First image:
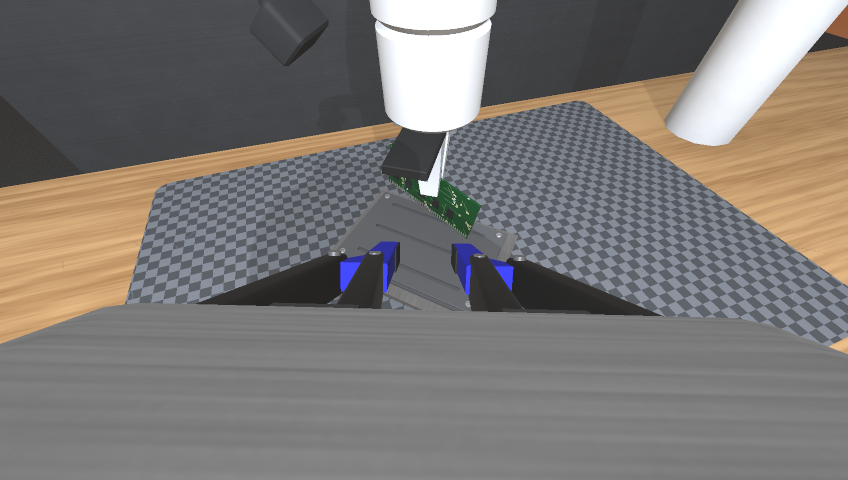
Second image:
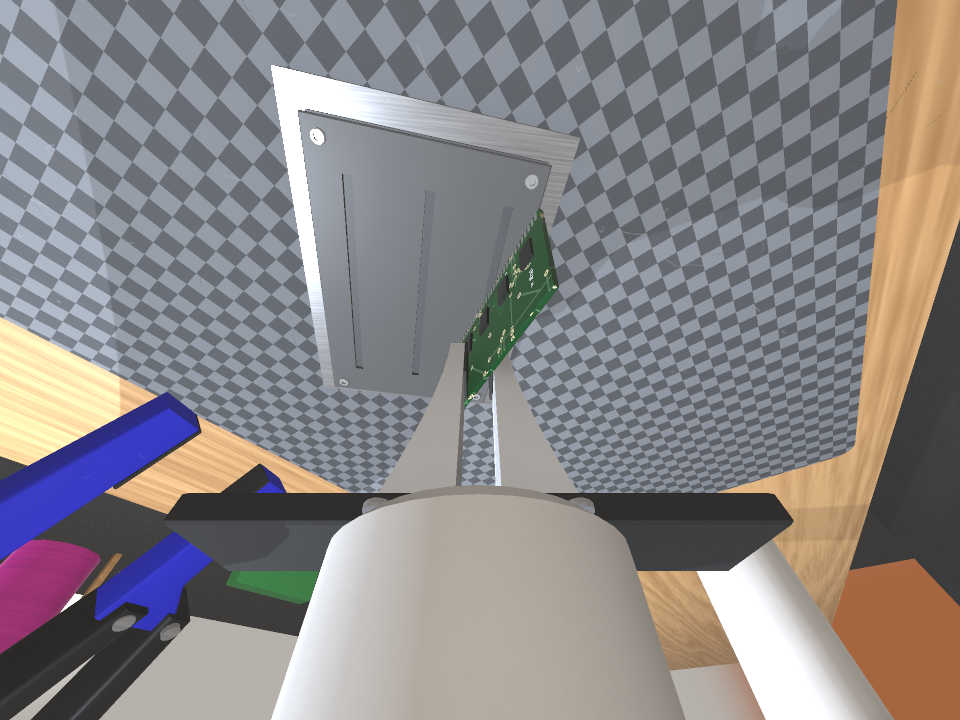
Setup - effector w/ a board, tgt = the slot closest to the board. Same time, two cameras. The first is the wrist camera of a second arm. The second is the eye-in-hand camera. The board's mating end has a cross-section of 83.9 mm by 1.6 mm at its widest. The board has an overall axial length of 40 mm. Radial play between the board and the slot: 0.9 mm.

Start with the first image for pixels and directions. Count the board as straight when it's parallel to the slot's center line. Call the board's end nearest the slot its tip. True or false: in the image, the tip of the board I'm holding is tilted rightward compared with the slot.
False
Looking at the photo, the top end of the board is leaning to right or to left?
right
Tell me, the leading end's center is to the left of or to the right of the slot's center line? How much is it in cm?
Left, 0.9 cm
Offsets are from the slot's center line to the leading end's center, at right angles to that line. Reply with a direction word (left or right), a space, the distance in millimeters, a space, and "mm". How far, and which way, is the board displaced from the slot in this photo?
left 9 mm
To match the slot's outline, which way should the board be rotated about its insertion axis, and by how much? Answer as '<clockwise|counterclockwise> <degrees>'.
counterclockwise 14
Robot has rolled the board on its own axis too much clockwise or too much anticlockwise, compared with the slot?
clockwise
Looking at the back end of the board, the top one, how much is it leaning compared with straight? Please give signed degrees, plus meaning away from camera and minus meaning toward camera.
-6°
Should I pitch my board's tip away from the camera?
No.
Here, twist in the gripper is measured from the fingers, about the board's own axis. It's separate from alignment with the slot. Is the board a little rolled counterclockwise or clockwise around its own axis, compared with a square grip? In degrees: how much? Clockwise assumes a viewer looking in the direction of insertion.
Clockwise, 25°
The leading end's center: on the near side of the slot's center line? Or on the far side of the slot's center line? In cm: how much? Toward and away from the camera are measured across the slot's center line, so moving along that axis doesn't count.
0.0 cm
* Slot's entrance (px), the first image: (436, 219)
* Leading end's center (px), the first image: (426, 208)
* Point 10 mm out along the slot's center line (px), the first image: (437, 211)
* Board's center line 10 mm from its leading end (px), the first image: (428, 200)
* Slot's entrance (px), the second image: (484, 310)
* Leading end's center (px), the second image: (481, 308)
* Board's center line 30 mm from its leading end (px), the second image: (478, 365)
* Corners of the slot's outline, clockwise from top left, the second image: (503, 206), (512, 208), (471, 381), (465, 380)
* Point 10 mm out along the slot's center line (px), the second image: (485, 323)
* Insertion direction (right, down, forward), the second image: [-0.03, -0.66, 0.75]
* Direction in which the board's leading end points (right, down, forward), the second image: [0.04, -0.75, 0.66]
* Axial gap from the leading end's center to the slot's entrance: 1.3 cm
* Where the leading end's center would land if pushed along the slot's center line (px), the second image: (480, 292)
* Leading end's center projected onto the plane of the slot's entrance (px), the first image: (426, 219)
